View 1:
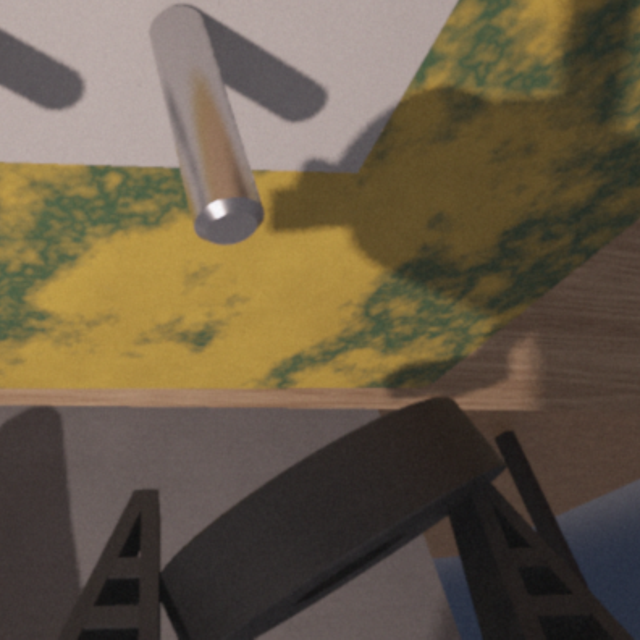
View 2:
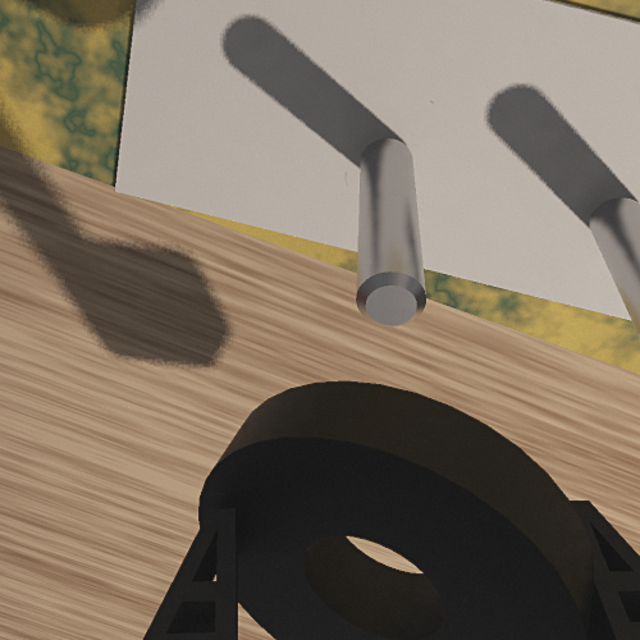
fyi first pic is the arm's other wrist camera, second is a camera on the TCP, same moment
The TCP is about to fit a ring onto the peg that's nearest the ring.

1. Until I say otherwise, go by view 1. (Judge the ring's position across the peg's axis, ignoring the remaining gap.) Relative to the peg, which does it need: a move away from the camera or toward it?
toward
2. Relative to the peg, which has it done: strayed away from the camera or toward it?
away
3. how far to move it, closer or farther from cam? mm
closer, 1 mm
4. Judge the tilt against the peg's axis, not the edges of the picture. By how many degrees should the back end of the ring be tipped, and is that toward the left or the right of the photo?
17°, toward the left.
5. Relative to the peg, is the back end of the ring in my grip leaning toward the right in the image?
Yes
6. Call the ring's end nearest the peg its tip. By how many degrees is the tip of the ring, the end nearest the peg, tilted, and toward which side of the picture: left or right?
17° to the left
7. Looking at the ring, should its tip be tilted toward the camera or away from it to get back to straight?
away
